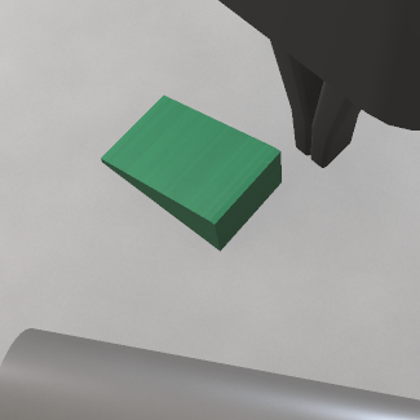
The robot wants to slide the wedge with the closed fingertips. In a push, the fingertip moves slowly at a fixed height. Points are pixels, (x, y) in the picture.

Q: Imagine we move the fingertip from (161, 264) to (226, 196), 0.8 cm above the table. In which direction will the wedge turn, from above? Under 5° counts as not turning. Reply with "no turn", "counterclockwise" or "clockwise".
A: counterclockwise
